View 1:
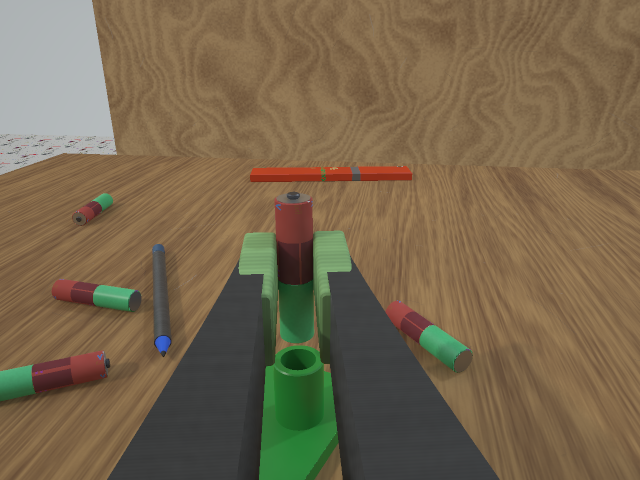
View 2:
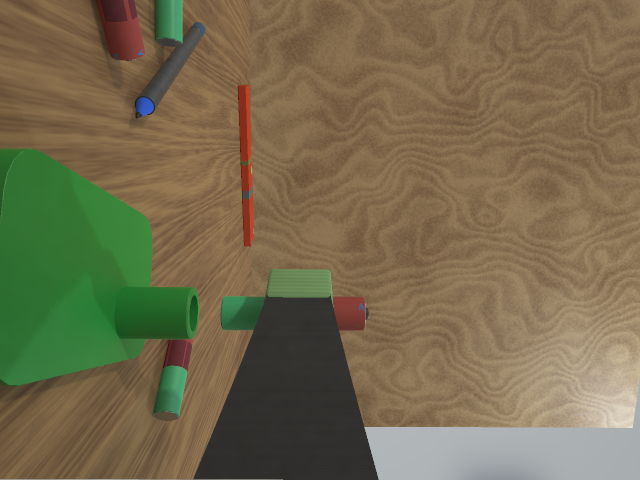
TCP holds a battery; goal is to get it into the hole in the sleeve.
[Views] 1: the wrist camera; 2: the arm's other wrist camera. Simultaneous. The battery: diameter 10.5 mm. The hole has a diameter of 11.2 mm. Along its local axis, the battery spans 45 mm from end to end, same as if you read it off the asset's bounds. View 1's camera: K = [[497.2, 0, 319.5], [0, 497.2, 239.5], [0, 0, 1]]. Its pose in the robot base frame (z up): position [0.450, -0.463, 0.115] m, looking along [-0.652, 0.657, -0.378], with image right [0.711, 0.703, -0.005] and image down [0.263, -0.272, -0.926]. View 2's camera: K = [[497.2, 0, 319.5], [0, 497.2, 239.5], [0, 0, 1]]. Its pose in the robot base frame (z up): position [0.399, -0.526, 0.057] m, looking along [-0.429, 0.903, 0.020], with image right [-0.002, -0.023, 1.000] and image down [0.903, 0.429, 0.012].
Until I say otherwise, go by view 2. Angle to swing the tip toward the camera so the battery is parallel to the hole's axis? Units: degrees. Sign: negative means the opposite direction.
-0.2
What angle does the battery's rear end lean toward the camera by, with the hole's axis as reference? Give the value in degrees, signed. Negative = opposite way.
-0.2
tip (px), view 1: [297, 334]
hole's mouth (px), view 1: [298, 359]
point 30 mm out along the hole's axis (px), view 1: [296, 273]
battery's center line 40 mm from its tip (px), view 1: [293, 211]
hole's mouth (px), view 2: [193, 313]
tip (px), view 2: [223, 313]
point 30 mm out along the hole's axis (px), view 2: [290, 313]
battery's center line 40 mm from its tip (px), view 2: [351, 313]
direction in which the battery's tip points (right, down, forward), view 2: [-1.00, -0.01, -0.03]
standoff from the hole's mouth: 9.1 mm
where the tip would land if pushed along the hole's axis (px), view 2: [193, 312]
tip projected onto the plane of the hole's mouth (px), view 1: [297, 359]
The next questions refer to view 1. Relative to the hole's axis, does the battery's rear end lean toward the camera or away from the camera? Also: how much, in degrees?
away, 0.3 deg
